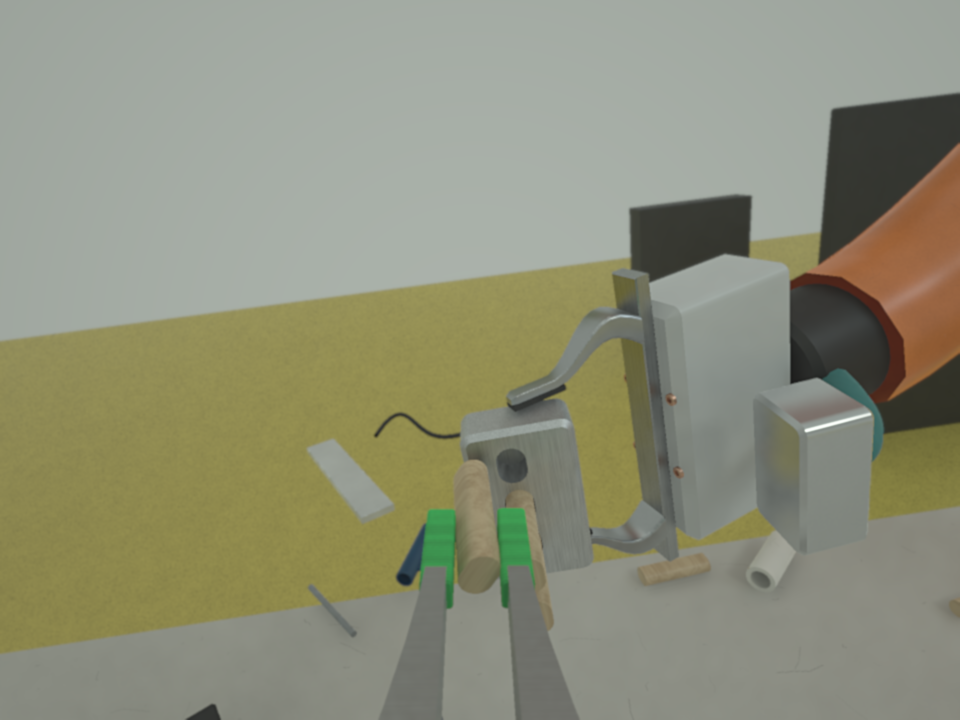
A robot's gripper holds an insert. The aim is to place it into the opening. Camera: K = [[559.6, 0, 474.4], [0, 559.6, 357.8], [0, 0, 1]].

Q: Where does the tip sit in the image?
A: (470, 476)
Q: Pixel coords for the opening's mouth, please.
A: (512, 466)
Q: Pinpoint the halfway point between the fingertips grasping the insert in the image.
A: (476, 520)
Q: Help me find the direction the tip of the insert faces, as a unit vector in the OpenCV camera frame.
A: [-0.06, -0.39, 0.92]
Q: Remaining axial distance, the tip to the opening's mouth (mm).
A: 3.7 mm
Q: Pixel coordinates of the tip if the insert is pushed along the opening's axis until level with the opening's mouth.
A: (470, 469)
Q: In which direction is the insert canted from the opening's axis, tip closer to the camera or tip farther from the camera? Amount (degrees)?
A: closer, 1.0 degrees
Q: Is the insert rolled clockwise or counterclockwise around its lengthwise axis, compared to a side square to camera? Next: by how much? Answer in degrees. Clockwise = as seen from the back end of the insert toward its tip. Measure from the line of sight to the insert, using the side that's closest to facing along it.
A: clockwise, 34.6 degrees
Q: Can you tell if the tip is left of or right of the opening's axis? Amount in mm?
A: left, 14.5 mm
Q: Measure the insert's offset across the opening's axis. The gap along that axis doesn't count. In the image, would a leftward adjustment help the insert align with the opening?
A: No
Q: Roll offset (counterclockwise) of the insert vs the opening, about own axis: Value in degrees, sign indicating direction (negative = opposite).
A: -41.6
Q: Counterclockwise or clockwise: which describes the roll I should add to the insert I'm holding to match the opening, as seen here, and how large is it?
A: Counterclockwise, 41.6°.
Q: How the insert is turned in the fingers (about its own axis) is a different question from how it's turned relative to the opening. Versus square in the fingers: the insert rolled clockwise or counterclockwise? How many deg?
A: clockwise, 30.9 degrees
